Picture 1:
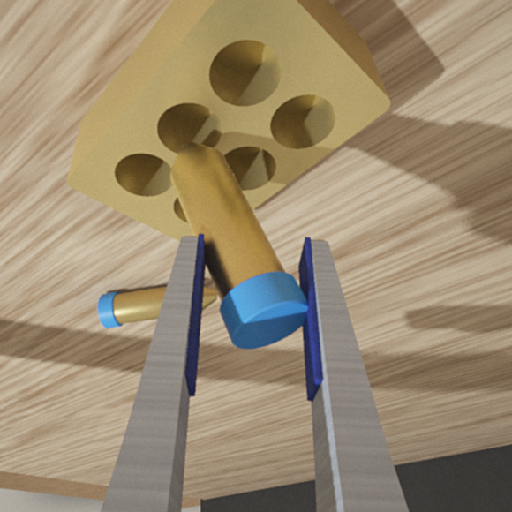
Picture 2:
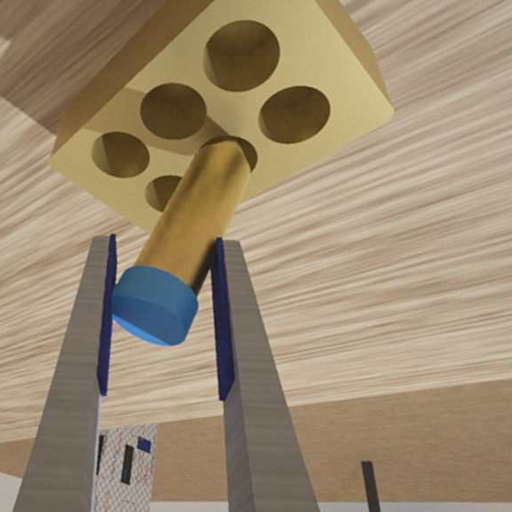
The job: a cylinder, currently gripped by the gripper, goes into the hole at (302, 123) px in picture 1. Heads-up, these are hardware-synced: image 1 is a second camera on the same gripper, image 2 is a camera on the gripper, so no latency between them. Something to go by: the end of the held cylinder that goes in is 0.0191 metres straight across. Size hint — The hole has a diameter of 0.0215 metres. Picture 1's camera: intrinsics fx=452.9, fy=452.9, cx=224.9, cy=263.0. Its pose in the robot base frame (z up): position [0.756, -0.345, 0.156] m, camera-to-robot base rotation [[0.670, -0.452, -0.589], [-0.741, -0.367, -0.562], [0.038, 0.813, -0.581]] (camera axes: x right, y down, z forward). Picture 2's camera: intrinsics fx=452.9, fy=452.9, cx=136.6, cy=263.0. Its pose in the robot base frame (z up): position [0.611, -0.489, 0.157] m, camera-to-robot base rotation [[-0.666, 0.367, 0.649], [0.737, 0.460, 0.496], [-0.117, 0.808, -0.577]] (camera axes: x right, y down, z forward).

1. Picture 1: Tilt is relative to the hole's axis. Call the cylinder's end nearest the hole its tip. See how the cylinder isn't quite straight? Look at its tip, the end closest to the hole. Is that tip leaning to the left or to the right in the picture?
Left
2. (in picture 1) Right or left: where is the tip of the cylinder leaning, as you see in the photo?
left
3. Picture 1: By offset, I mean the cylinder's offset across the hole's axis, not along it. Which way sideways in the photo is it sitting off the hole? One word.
left
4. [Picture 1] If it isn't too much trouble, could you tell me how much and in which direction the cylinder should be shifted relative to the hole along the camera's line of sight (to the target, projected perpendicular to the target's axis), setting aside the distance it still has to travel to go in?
4.2 mm toward the camera
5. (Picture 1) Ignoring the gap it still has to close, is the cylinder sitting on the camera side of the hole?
No
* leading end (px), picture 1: (188, 148)
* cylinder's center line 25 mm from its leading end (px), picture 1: (212, 199)
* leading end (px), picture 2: (231, 147)
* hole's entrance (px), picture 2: (120, 156)
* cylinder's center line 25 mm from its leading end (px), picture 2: (207, 197)
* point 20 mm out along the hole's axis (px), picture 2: (111, 196)
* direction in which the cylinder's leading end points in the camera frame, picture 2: [0.41, -0.74, 0.53]
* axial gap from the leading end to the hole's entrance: 1.1 mm
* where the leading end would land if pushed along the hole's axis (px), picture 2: (231, 145)
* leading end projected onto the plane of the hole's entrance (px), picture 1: (188, 146)
